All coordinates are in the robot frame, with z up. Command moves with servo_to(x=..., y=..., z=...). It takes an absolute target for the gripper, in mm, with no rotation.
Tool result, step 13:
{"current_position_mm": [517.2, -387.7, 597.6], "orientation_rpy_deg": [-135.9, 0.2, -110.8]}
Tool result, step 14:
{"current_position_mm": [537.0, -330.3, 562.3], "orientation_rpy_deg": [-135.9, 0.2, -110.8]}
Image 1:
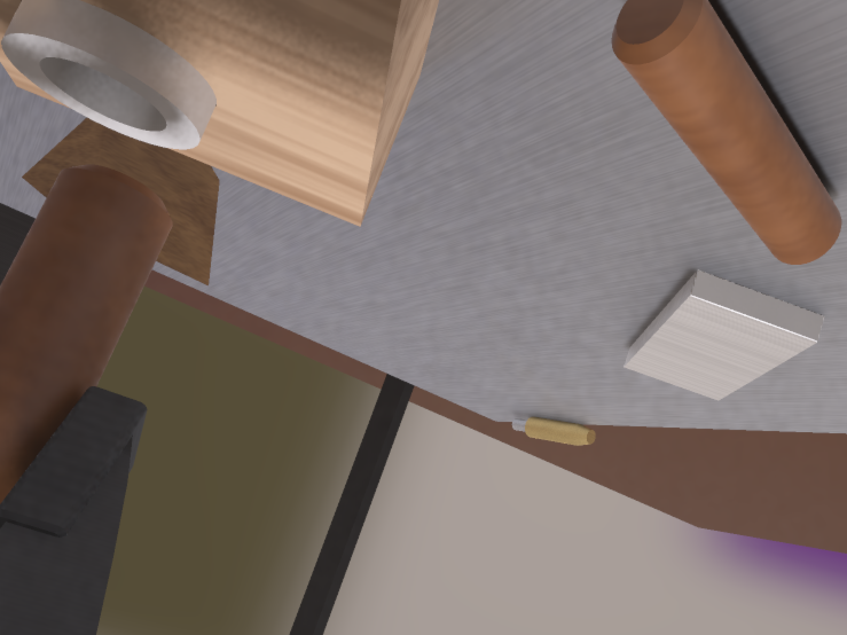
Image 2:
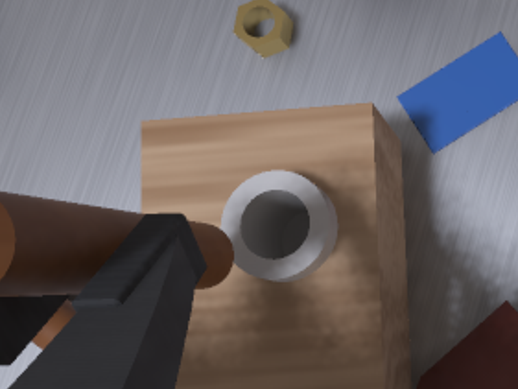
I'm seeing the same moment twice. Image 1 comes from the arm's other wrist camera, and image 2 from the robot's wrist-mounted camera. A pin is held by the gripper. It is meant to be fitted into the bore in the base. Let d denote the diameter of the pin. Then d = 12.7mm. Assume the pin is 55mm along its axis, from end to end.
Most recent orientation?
[-135.9, 0.2, -110.8]
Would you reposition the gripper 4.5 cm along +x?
servo_to(x=582.0, y=-330.3, z=562.3)
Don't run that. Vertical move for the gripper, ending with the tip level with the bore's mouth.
servo_to(x=537.0, y=-330.3, z=550.0)
